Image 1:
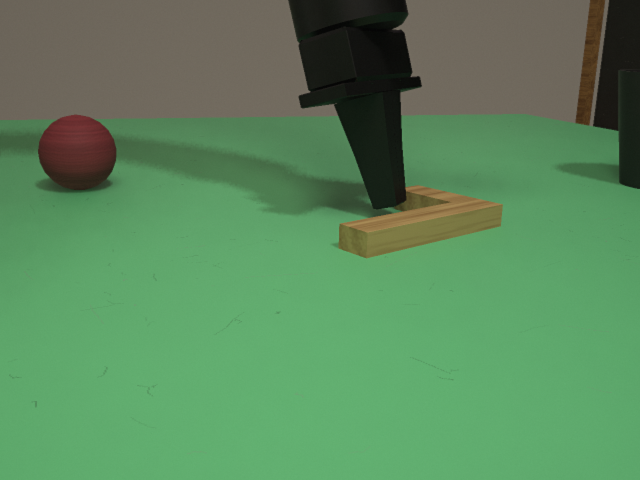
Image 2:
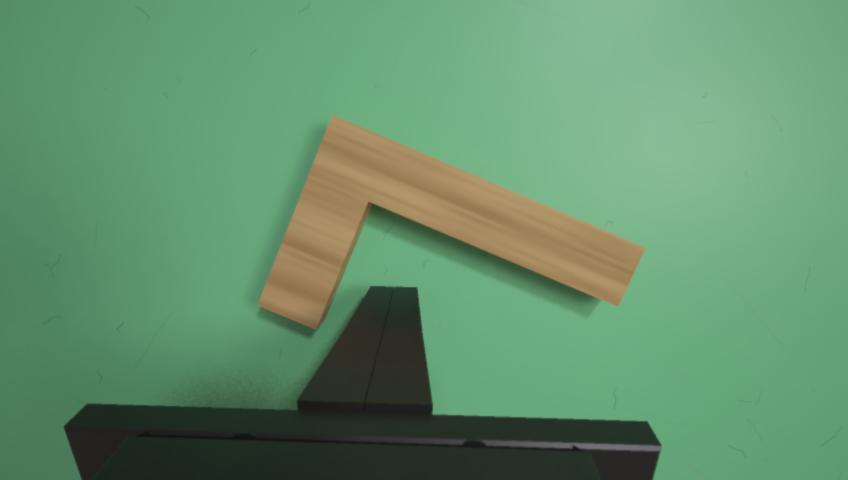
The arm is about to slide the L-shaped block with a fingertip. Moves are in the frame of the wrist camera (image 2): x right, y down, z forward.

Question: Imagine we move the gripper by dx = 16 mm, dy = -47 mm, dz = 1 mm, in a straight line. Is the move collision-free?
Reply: No.

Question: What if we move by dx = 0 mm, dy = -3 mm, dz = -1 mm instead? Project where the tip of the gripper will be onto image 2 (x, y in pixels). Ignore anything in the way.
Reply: [394, 296]

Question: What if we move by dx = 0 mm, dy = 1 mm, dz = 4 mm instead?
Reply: [395, 307]
